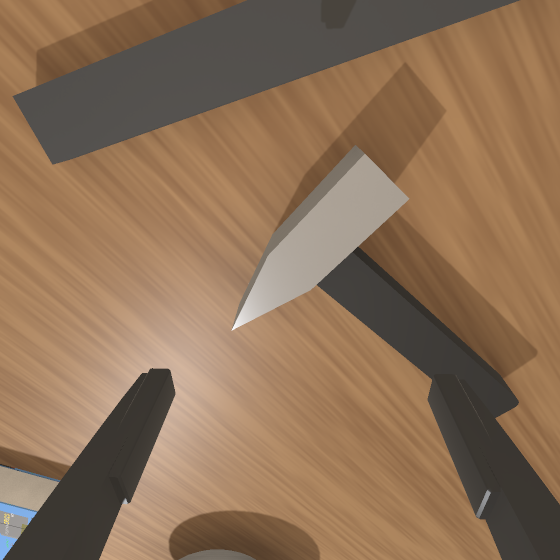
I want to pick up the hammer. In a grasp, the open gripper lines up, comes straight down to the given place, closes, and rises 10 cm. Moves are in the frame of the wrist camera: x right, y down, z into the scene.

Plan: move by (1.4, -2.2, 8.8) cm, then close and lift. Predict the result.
A finger hits the hammer on the way in.

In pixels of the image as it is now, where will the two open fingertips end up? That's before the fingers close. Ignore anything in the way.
(246, 297) and (386, 298)

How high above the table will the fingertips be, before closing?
1.3 cm
